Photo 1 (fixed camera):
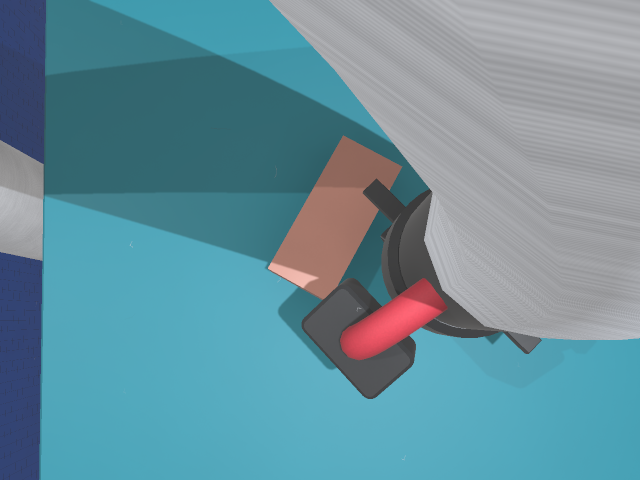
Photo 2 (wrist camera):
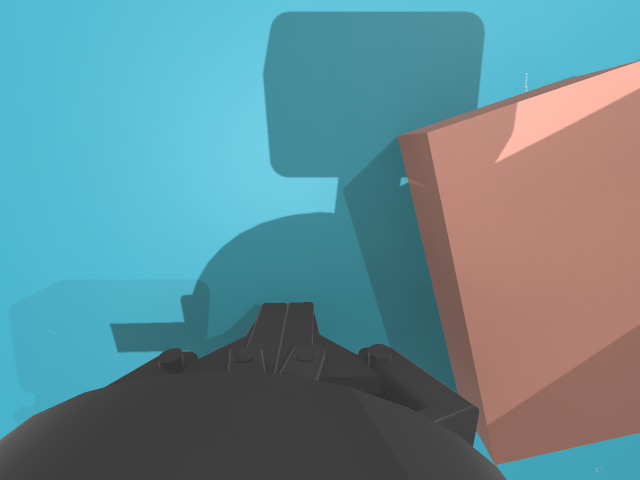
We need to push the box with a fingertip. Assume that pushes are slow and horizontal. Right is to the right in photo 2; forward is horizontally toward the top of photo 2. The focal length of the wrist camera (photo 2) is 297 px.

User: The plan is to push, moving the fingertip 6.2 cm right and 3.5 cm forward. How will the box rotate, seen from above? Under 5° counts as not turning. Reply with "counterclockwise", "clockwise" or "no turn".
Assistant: clockwise
